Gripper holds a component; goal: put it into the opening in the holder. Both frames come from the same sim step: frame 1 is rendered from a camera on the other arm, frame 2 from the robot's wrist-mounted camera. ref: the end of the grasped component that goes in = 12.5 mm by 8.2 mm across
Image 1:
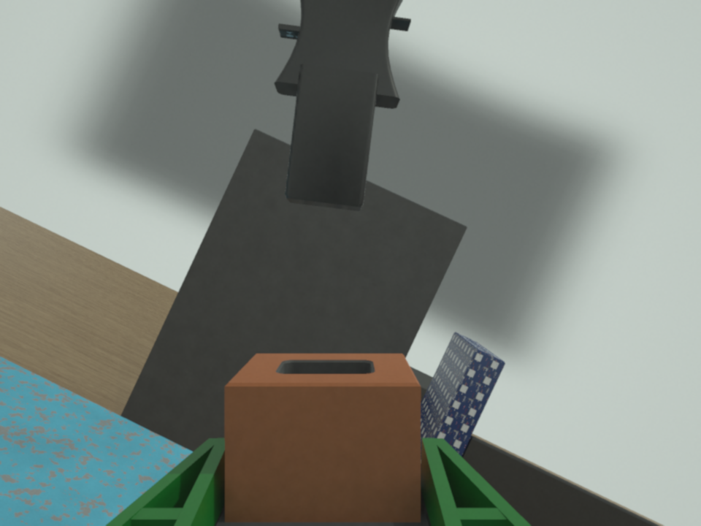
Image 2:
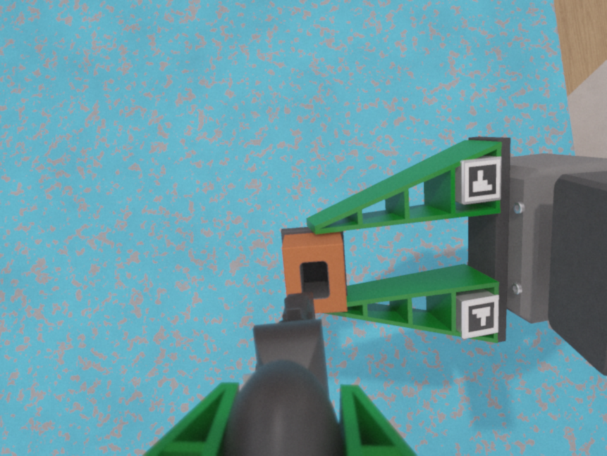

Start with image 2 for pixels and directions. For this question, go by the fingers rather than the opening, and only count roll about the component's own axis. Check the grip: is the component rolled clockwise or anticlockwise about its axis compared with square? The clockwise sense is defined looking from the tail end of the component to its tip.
Anticlockwise
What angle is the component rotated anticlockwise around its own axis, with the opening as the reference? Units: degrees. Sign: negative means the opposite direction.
1
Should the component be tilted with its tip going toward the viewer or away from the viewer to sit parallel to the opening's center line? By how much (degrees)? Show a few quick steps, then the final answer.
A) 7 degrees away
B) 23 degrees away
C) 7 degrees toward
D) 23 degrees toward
If it were straight, the component would be seen about 24° from end-on
It's seen about 17° from end-on
Its tail end leans 24 - 17 = 7° toward the viewer, so its tip points away from the viewer
Answer: C
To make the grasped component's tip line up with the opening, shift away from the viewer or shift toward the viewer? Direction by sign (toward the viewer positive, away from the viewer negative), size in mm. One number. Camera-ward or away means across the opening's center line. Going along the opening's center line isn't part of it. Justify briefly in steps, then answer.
Image 2: tip at [302, 311], opening at [314, 280]
Image 1: tip at [324, 204], opening at [326, 366]
Let g be the gap along the axis, d the offset away from image 2's camera, and s the offset to the right in image 2
s ≈ -4.1 mm
In image 2 it looks 9.7 mm out along the axis: 0.35 g + 0.94 d + 0.03 s = 9.7
In image 1 it looks 25.9 mm out along the axis: 0.98 g + 0.03 d - 0.2 s = 25.9
Solving: g = 25.6 mm, d = 0.9 mm
Answer: 0.9
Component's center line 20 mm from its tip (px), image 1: [338, 82]
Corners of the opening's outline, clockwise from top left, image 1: [284, 360], [370, 360], [373, 373], [276, 373]
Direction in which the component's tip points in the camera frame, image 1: [-0.12, 0.99, 0.01]
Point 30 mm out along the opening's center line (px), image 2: [314, 315]
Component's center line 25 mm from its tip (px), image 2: [298, 340]
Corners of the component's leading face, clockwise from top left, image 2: [287, 294], [312, 292], [316, 328], [291, 330]
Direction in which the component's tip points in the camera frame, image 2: [0.03, -0.12, 0.99]
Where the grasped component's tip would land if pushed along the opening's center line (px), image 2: [303, 282]
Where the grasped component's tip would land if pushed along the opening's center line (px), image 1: [324, 361]
